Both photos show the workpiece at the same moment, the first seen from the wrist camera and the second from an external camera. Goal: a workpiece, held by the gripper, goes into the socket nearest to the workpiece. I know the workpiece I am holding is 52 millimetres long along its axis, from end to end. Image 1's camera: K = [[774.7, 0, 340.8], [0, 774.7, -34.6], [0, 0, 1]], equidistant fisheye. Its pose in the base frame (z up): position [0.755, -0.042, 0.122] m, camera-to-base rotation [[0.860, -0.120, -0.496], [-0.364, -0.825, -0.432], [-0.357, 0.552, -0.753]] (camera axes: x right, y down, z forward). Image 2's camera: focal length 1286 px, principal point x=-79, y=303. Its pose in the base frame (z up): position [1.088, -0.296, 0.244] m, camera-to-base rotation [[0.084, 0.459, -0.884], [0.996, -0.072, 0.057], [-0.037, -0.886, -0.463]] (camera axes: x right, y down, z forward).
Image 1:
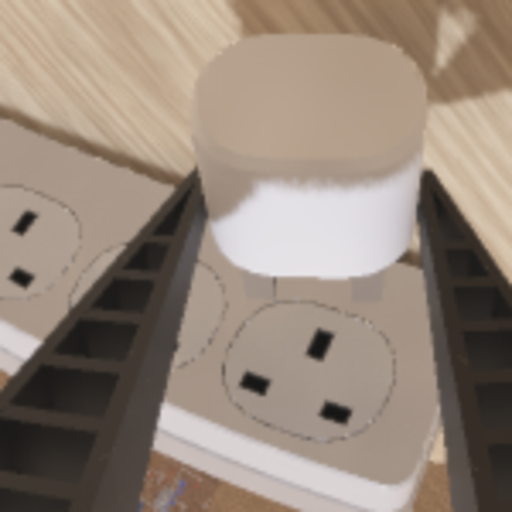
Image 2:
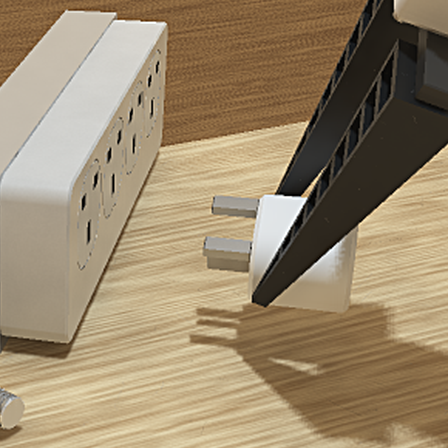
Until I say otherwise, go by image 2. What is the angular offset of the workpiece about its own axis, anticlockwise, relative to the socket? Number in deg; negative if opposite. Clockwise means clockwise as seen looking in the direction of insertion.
+20
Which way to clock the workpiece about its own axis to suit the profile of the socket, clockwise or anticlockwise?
clockwise
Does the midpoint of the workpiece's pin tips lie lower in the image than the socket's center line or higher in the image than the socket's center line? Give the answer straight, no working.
lower
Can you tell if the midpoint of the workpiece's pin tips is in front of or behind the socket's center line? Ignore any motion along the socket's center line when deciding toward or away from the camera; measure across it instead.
behind
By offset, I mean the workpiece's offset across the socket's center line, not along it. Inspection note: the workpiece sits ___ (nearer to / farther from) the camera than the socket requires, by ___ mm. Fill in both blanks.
Farther from, 3.3 mm
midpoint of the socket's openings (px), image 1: x=309, y=367
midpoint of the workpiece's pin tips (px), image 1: x=315, y=256
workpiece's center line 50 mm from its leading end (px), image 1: x=309, y=99
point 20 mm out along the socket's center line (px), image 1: x=306, y=334
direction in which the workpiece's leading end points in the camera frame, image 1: [0.00, 0.81, 0.59]
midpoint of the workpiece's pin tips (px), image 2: x=207, y=243
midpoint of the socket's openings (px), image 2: x=89, y=214
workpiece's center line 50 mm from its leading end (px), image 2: x=348, y=257
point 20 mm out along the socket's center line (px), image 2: x=141, y=219
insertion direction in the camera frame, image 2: [-0.95, -0.12, 0.30]
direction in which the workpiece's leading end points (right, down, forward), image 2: [-0.95, -0.11, 0.30]
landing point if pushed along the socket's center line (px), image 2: x=89, y=231
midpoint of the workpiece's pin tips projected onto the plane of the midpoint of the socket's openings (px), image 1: x=319, y=344
